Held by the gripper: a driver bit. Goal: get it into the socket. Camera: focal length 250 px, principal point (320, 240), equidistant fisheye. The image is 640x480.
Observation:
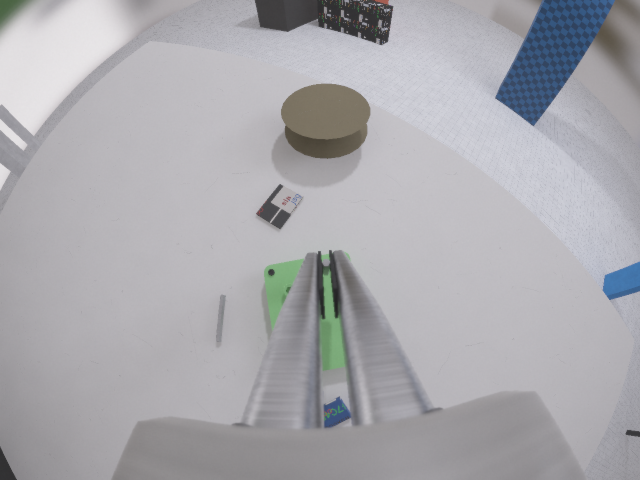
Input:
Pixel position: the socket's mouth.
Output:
(289, 290)
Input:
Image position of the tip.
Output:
(325, 272)
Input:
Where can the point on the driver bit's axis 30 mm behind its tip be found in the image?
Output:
(326, 264)
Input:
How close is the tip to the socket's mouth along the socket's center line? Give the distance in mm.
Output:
Can't tell exactly from nearly end-on: roughly 0 to 14 mm. A side view would help.
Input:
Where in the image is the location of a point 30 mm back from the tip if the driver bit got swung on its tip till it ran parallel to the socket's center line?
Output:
(325, 260)
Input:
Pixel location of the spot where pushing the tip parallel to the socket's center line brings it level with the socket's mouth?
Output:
(325, 273)
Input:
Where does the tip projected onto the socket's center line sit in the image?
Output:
(289, 290)
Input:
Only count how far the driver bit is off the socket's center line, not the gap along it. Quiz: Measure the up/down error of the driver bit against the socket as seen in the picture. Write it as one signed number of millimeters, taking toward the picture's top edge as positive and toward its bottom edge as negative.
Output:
+11.2 mm
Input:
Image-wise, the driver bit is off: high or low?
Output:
High
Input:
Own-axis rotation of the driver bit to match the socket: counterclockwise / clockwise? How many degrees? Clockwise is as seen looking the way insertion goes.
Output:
Unclear from this view: probably between 14° clockwise and 20° counterclockwise. A closer look or another angle would help.
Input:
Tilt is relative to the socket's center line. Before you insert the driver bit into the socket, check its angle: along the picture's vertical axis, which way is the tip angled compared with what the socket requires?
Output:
Up
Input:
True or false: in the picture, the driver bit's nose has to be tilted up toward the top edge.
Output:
False
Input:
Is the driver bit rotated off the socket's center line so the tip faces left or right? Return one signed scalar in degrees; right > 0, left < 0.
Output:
-1
